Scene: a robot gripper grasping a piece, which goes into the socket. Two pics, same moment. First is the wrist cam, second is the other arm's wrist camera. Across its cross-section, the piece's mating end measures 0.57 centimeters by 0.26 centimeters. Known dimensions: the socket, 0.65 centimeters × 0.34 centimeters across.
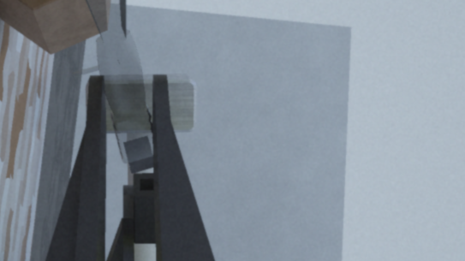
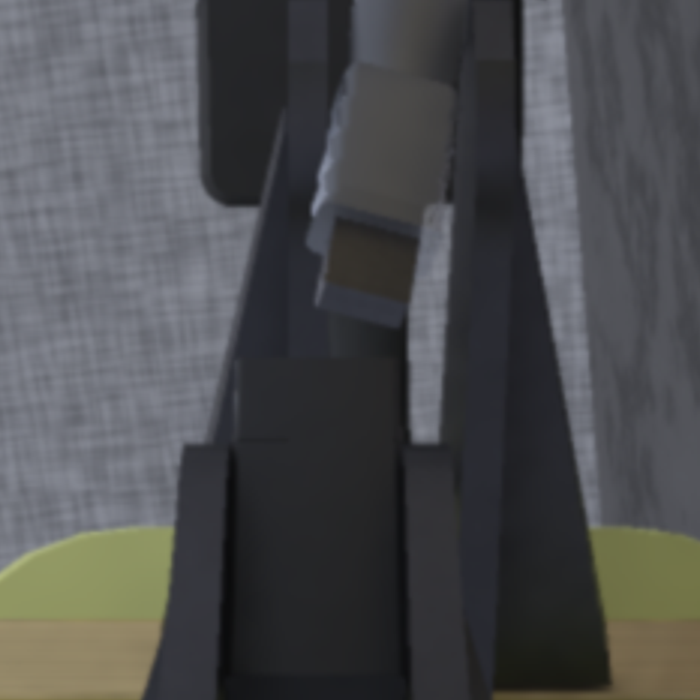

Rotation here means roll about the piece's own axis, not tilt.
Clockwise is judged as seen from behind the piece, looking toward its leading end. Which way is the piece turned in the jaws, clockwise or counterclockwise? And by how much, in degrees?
counterclockwise, 14°

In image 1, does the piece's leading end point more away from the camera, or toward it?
away
